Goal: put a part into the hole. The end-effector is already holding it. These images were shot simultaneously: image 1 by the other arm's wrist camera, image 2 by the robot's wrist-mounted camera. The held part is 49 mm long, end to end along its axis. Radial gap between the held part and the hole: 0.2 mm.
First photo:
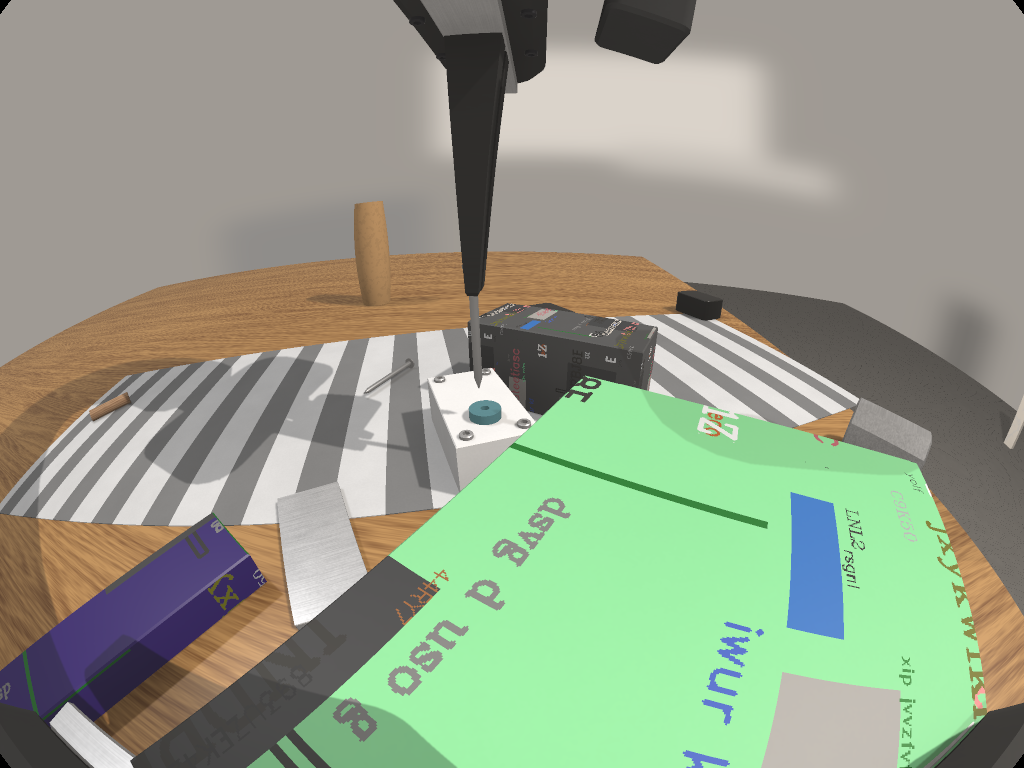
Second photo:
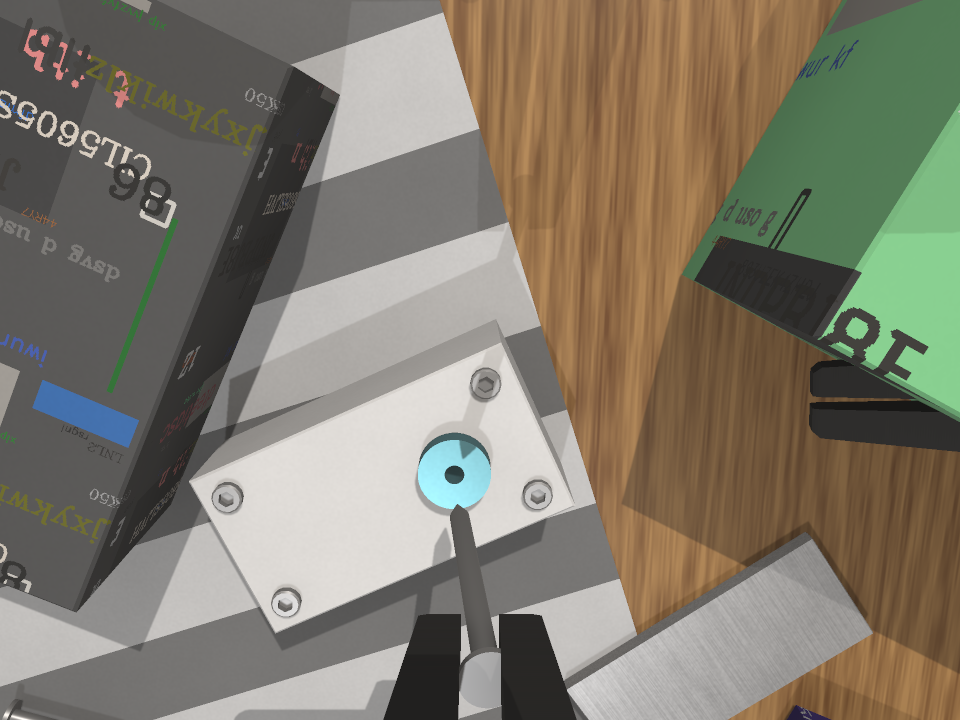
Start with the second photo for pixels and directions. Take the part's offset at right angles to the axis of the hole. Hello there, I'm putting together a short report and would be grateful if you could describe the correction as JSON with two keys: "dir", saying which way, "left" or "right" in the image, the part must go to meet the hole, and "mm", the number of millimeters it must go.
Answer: {"dir": "left", "mm": 0.6}
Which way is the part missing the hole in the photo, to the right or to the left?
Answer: It's missing it to the right.
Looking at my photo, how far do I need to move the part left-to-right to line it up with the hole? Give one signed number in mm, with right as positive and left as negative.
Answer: -0.6 mm
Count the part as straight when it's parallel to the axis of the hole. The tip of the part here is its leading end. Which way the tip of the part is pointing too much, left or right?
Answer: It points too much to the left.
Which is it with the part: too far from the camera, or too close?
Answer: Too far from the camera, 2.0 mm.
